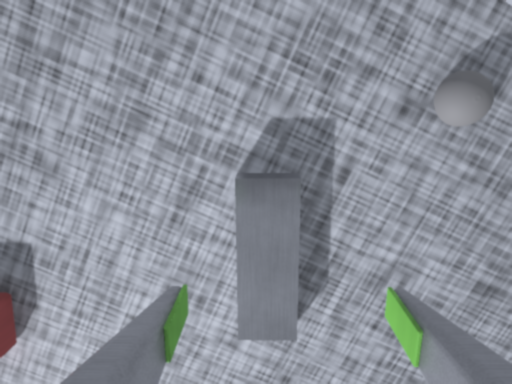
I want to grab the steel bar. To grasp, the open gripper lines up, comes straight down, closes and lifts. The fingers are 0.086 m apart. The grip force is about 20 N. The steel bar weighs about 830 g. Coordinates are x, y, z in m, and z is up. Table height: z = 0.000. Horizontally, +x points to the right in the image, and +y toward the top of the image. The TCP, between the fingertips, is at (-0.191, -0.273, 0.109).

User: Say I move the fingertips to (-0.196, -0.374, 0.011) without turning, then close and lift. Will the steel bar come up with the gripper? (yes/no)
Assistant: no

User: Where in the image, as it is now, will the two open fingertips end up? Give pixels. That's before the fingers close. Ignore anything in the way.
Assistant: (214, 349) and (325, 350)

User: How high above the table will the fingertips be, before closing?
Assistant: 0.011 m

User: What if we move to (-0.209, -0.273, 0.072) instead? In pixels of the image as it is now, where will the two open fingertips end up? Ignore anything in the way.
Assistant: (170, 261) and (329, 263)

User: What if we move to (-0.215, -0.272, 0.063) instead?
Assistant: (164, 253) and (315, 254)
